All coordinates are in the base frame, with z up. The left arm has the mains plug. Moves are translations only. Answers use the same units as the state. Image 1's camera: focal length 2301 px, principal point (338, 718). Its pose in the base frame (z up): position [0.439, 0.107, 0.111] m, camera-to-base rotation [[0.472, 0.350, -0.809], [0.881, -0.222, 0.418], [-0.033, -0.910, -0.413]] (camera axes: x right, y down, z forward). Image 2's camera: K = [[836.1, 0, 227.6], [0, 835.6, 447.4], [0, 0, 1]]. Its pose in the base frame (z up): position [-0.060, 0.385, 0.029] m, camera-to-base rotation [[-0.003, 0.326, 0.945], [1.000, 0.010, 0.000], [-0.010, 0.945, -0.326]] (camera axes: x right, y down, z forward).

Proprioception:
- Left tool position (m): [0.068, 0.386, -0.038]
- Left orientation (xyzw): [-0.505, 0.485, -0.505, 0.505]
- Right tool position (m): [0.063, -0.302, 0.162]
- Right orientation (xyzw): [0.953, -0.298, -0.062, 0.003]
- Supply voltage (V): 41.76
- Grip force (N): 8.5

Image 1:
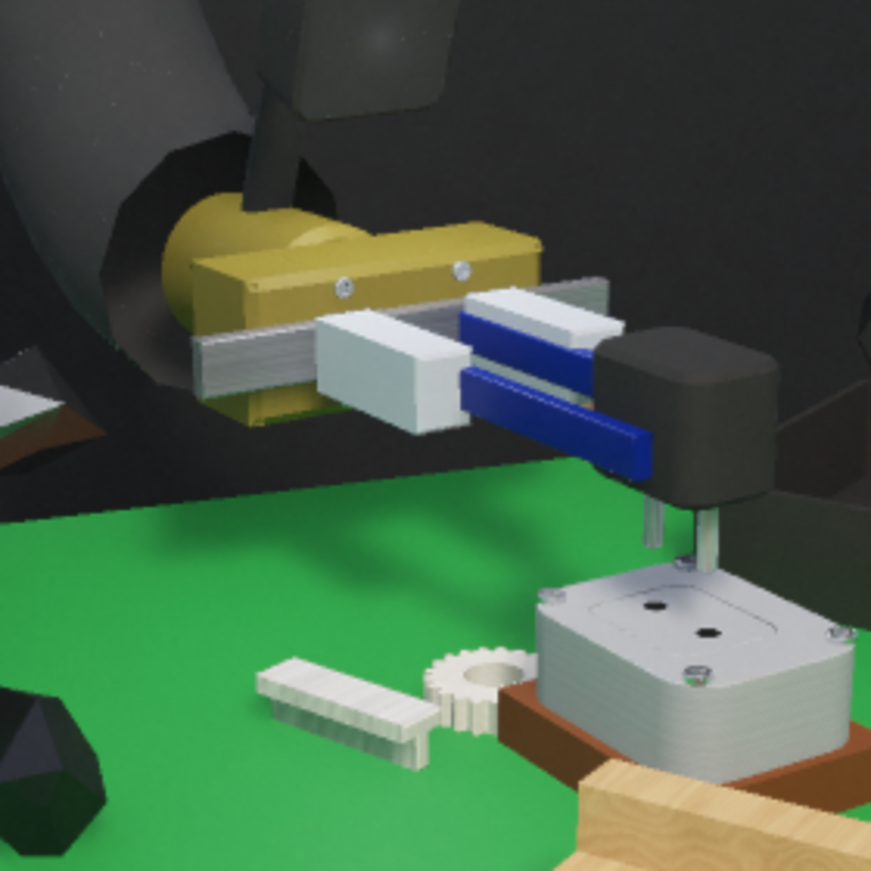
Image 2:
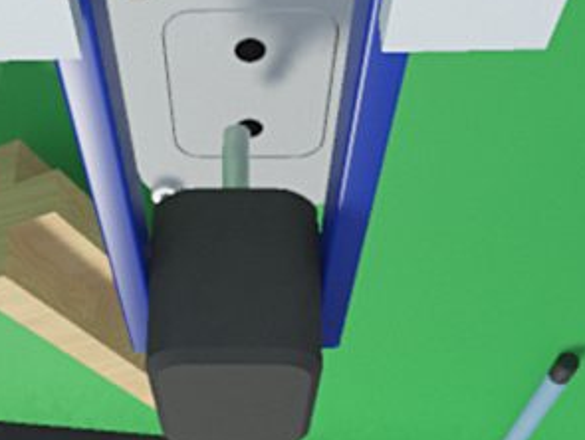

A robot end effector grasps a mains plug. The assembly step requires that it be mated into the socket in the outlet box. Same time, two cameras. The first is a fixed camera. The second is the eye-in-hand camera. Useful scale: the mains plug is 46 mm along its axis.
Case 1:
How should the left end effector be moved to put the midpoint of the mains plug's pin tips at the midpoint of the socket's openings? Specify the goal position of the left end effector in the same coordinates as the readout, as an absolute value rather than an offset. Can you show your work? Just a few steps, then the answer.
Now at [0.068, 0.386, -0.038]
Move by [-0.002, 0.002, -0.015]
x: 0.068 - 0.002 = 0.066
y: 0.386 + 0.002 = 0.388
z: -0.038 - 0.015 = -0.053
Answer: [0.066, 0.388, -0.053]

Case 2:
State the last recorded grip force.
8.5 N
